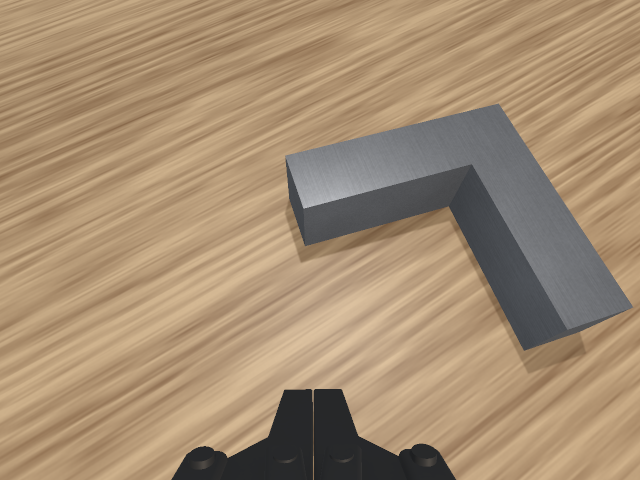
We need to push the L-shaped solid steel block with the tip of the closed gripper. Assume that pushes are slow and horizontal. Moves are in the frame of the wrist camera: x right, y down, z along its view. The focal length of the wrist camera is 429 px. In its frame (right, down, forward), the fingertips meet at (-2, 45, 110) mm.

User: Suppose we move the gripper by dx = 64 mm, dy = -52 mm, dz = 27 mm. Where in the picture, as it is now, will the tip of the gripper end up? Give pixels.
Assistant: (515, 216)

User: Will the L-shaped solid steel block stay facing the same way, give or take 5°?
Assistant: No
